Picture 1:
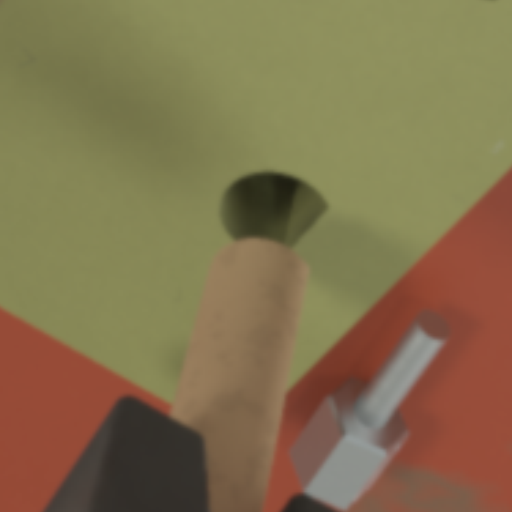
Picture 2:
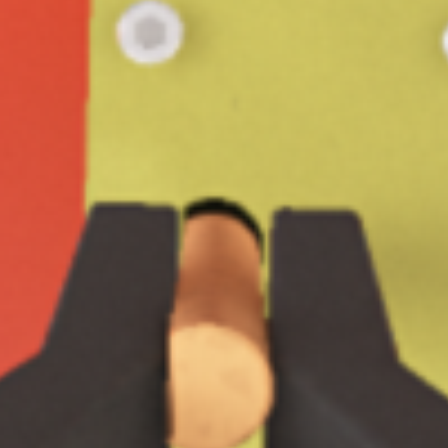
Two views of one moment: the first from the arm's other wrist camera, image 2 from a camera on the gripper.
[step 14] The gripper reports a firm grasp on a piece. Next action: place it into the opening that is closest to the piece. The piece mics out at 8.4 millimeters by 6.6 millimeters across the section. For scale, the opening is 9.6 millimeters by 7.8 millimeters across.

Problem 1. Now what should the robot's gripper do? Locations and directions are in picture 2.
It's lined up and straight, so push it straight in.
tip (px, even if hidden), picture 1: (262, 275)
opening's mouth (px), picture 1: (275, 216)
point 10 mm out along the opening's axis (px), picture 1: (256, 301)
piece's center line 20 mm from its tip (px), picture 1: (216, 475)
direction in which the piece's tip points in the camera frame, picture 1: [0.16, -0.50, 0.85]
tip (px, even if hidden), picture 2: (212, 261)
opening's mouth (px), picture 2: (213, 248)
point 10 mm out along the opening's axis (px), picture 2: (212, 266)
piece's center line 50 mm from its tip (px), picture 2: (206, 390)
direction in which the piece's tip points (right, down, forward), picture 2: [-0.01, -0.06, 1.00]
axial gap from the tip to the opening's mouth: 7.1 mm
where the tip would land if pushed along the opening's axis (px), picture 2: (213, 248)
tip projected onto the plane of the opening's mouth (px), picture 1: (275, 216)
